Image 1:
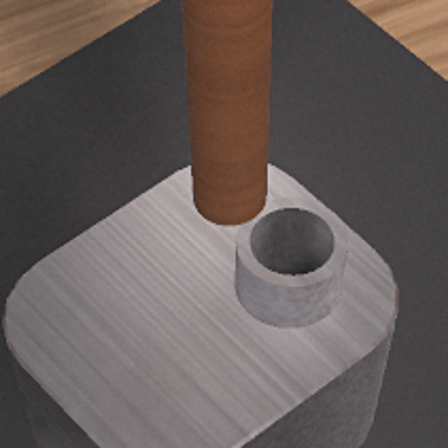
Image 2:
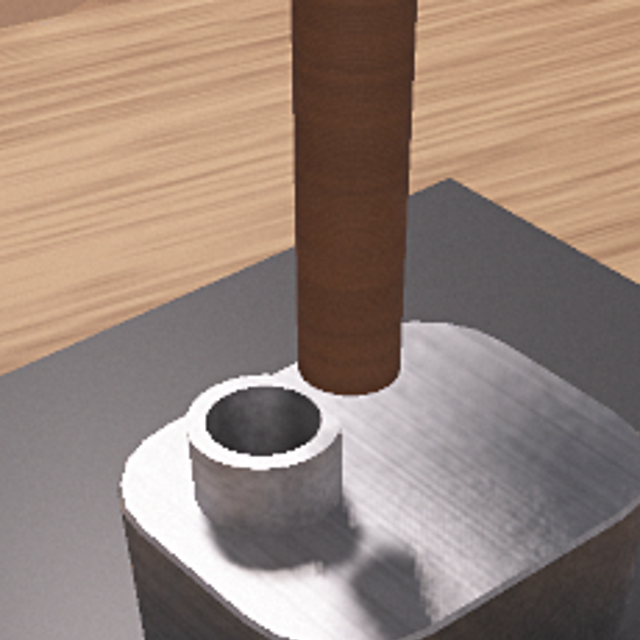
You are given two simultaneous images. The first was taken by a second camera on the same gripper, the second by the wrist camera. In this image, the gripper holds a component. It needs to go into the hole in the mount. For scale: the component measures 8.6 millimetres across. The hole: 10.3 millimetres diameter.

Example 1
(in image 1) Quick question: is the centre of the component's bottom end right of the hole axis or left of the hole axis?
Left
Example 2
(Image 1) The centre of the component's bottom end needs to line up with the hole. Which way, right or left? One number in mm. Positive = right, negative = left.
8
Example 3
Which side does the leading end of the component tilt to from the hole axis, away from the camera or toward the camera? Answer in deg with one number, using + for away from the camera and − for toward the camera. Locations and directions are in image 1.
1.9
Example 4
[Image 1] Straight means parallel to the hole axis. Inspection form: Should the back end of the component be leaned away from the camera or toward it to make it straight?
The back end should be leaned 1.9° away from the camera.
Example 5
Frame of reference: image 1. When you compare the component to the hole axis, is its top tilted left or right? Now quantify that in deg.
Left, 1.1 degrees
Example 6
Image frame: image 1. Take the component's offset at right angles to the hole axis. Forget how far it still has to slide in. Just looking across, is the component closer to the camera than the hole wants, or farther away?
farther away
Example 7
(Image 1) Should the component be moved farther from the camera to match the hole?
No
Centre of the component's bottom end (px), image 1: (229, 196)
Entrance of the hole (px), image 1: (292, 241)
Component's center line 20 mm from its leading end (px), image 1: (227, 25)
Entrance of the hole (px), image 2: (263, 420)
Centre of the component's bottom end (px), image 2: (349, 367)
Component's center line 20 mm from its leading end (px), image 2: (352, 96)
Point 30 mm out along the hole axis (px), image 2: (235, 20)
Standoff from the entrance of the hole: 6 mm
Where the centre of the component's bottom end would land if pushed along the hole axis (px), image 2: (349, 427)
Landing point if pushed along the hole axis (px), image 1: (229, 234)
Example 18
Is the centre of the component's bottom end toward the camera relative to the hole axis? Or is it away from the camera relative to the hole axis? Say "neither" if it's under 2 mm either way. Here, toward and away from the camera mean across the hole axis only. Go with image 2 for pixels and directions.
neither
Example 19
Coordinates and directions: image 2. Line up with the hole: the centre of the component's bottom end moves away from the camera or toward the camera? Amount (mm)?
Away, 1 mm
